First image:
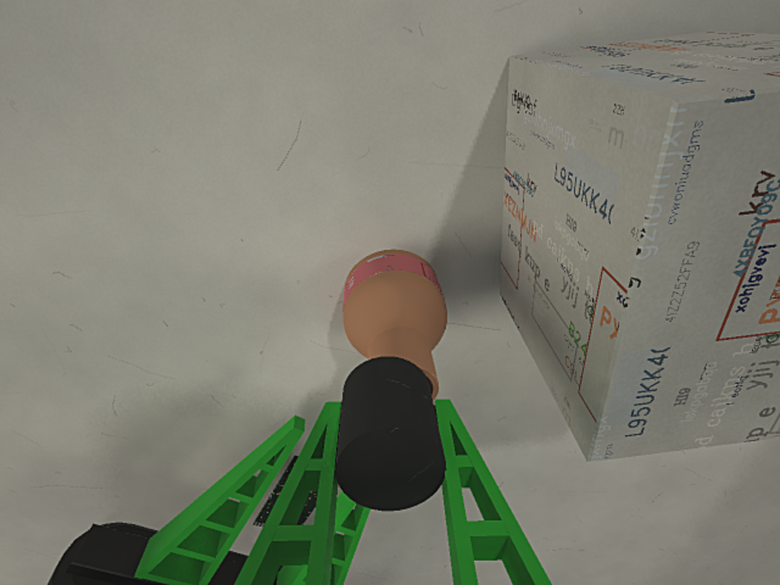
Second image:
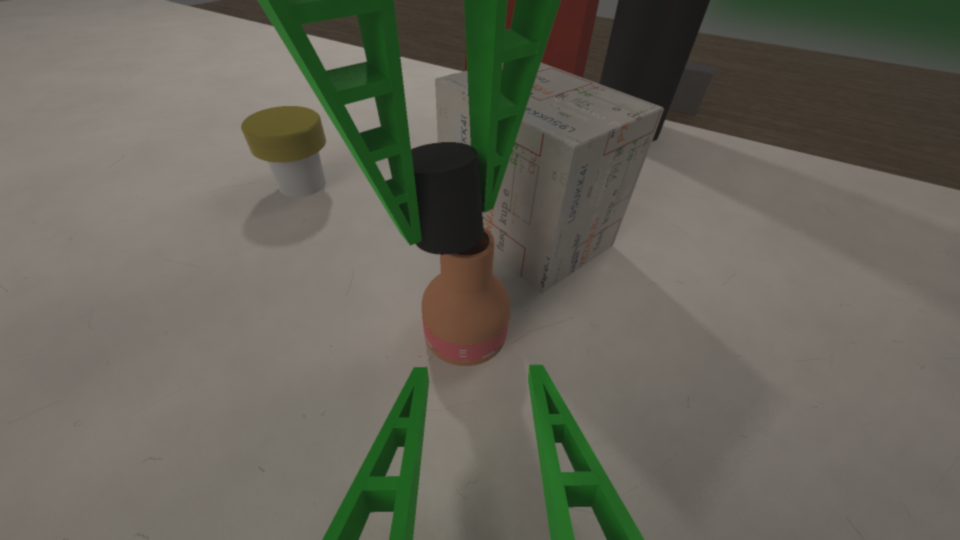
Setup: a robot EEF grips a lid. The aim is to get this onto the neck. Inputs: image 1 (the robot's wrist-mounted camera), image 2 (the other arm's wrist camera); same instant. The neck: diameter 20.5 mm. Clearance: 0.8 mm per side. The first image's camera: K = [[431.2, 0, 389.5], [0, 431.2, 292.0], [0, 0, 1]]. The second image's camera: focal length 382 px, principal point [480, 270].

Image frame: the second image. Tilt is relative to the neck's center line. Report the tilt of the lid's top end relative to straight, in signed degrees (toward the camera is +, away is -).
-7.2°
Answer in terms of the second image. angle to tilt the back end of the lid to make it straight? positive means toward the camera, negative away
+7.2°
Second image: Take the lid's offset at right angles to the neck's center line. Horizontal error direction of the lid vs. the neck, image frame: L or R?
L
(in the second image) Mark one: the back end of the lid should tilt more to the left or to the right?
right
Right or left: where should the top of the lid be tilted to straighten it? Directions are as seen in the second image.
right
